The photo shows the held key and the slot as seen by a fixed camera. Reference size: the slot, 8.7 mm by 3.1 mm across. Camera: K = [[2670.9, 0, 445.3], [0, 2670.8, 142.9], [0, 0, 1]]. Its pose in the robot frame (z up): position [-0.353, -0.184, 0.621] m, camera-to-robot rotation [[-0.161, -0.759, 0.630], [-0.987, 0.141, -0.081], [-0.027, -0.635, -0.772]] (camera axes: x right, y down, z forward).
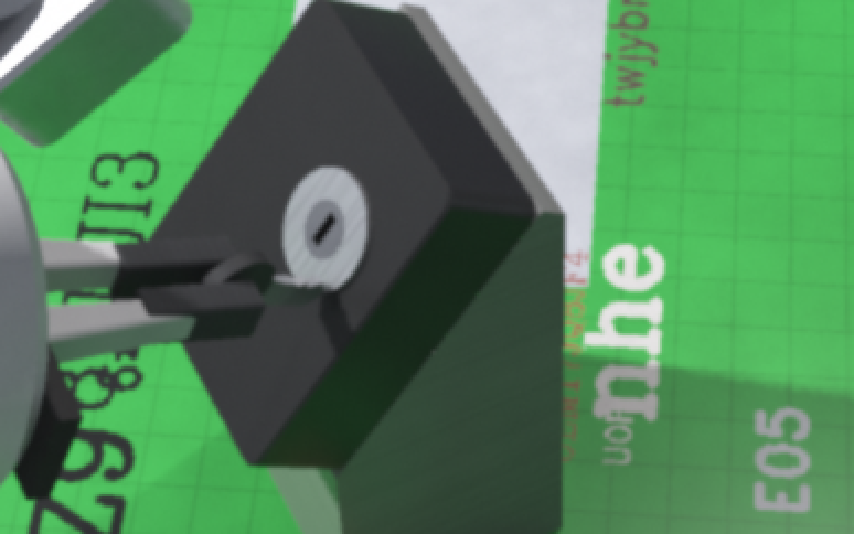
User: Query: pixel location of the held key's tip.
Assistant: [317, 290]

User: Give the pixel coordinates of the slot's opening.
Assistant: [324, 229]

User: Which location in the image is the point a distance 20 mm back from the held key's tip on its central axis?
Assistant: [266, 288]

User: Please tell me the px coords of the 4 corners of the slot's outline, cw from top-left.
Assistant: [331, 211], [336, 220], [317, 247], [311, 238]

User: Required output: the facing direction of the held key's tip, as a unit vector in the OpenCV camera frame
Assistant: [0.53, 0.07, 0.85]

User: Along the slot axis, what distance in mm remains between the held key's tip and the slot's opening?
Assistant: 0.6 mm

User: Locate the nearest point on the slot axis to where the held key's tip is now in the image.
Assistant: [322, 229]

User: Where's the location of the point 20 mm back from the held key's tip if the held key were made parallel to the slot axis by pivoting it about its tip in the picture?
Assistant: [251, 284]

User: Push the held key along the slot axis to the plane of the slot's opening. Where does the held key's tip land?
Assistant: [319, 290]

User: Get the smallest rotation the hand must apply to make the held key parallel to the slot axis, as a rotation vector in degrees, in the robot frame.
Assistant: [-10, 5, -9]

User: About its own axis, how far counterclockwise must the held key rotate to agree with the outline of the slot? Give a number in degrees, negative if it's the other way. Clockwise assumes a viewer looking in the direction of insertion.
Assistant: 0

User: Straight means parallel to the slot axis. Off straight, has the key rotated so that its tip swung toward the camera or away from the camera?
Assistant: Away from the camera

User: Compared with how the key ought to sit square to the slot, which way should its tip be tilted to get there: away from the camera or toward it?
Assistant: Toward it

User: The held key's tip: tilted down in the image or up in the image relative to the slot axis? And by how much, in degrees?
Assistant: Up, 2 degrees

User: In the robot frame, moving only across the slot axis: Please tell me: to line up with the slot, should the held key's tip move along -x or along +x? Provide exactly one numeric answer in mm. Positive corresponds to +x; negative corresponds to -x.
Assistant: 11.2

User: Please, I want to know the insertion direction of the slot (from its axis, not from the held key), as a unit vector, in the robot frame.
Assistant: [0.24, -0.75, -0.62]
